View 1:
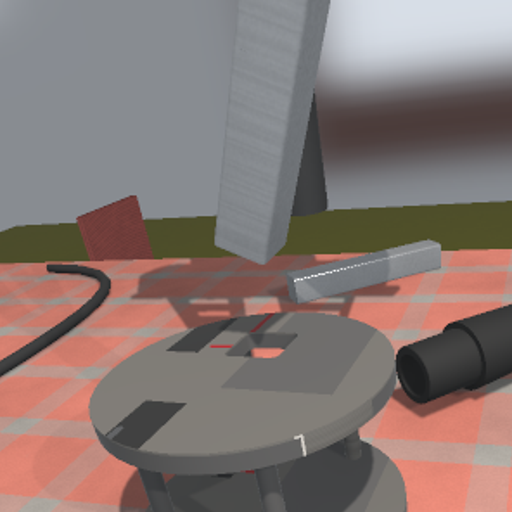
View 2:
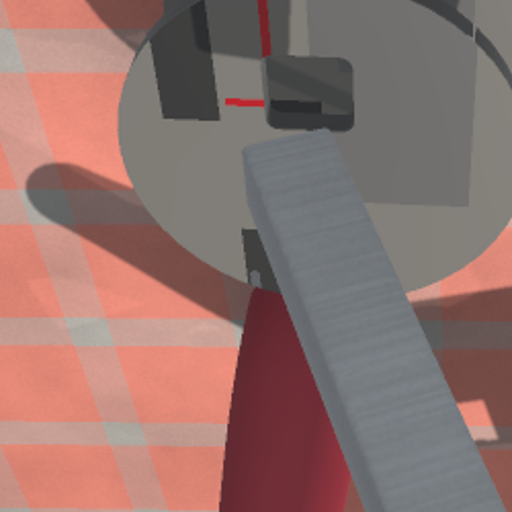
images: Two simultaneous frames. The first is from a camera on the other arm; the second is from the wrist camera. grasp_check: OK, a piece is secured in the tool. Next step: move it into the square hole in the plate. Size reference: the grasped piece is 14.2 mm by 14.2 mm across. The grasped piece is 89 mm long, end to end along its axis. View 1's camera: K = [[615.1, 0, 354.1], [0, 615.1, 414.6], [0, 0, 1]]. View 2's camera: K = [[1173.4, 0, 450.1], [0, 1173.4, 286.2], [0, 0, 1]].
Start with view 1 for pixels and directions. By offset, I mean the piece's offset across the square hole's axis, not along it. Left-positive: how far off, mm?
-2.2 mm

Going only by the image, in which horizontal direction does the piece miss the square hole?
Rightward

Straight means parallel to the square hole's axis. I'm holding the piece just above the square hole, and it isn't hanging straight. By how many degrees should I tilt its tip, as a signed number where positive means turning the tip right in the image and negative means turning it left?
17°

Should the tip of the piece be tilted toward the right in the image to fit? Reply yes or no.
yes

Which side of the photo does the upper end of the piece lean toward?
The right.

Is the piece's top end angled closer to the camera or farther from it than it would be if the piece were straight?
It's angled closer to the camera.

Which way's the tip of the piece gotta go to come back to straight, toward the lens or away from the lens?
Toward

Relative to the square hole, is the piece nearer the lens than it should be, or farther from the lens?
Farther

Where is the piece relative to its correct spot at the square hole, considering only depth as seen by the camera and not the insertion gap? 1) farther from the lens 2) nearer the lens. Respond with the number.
1

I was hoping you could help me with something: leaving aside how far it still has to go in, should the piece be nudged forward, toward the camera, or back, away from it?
forward
